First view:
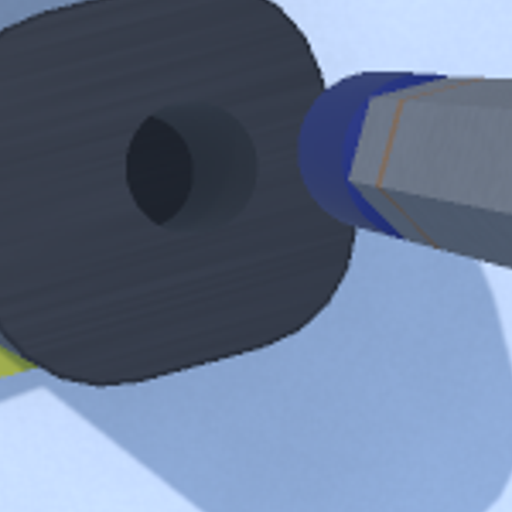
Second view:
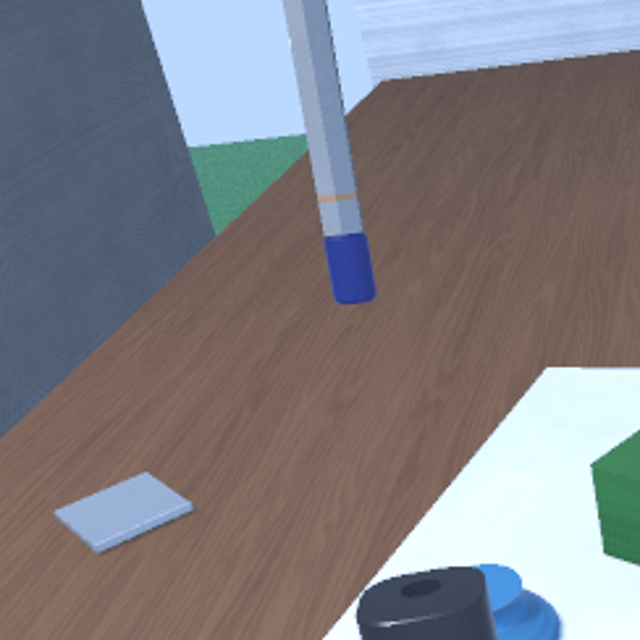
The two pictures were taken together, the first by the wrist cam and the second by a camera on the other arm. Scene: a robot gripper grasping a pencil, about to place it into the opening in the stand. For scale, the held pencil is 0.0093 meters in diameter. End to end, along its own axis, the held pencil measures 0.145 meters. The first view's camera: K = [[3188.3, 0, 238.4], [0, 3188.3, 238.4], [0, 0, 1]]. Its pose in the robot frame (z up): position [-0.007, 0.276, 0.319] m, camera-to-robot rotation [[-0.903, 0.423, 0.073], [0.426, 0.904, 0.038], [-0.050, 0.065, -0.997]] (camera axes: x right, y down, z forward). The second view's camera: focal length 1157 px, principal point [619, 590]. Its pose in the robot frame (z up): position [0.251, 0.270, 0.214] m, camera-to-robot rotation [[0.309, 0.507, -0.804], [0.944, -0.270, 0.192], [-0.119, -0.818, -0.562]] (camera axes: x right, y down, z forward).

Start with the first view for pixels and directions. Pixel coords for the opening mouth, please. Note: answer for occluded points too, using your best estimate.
[191, 167]
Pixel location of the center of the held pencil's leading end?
[371, 149]
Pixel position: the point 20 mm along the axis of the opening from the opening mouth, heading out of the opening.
[228, 164]
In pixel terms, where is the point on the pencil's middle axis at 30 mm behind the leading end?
[501, 169]
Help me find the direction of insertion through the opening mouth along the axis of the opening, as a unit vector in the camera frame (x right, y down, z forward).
[-0.15, -0.01, 0.99]
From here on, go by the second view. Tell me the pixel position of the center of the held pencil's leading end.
[356, 301]
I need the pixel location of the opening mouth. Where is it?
[420, 588]
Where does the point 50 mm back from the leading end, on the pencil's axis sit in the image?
[313, 52]
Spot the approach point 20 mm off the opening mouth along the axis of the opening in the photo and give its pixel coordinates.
[403, 510]
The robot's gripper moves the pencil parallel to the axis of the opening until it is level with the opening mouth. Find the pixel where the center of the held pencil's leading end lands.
[421, 586]
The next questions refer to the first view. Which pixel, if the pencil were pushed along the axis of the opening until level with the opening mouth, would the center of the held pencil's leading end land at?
[207, 164]
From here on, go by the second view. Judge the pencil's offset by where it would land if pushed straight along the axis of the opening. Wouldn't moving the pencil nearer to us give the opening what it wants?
Yes
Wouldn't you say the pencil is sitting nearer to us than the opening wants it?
No
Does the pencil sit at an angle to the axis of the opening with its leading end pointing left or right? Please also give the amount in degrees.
left, 3°
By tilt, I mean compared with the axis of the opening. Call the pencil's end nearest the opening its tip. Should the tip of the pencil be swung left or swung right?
It should be swung right.
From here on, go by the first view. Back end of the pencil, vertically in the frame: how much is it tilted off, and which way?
3°, down
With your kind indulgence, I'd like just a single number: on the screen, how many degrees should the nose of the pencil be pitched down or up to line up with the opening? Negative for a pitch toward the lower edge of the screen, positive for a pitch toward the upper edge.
-3°
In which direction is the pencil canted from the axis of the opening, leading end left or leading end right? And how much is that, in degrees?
left, 1°
